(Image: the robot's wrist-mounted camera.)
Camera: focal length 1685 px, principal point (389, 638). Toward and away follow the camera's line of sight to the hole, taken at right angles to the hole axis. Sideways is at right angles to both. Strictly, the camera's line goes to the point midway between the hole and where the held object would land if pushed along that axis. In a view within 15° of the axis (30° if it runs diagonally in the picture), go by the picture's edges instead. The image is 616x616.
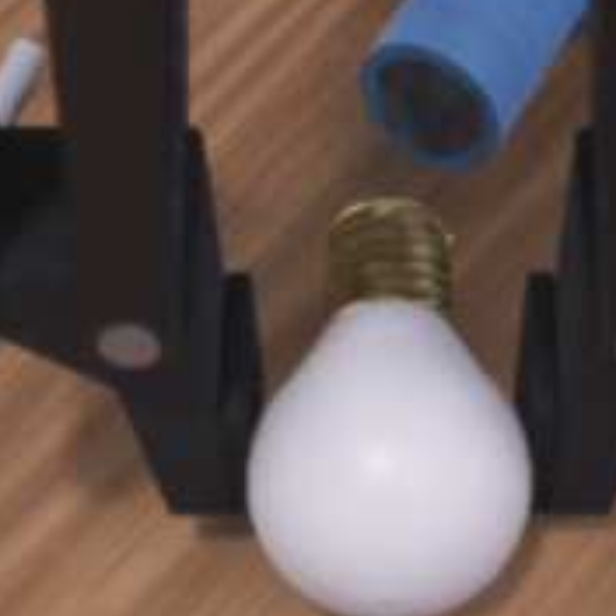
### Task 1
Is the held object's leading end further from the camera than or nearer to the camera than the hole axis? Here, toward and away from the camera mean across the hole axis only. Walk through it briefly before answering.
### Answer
Leading end at (389, 237), hole at (428, 109)
Gap along the axis ≈ 16.5 mm
Pushed straight in, it lands at (464, 118)
Its miss has a component of 13.2 px nearer to the camera
Scale that way ≈ 6.58 px/mm
Offset = 13.2 / 6.58 = 2.0 mm
Answer: nearer
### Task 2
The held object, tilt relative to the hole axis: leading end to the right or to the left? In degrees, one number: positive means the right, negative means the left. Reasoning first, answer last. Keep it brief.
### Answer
Leading end at (389, 237)
30 mm back along its center line: (389, 513)
If it were straight, that would be at (234, 478)
The difference has a component of 147.2 px to the right
At about 11.45 px/mm, that's 147.2 / 11.45 = 12.9 mm
Its tail end leans asin(12.9 / 30) = 25° that way, so its leading end points to the left
Answer: -25
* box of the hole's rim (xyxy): [372, 57, 484, 158]
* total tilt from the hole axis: 27°
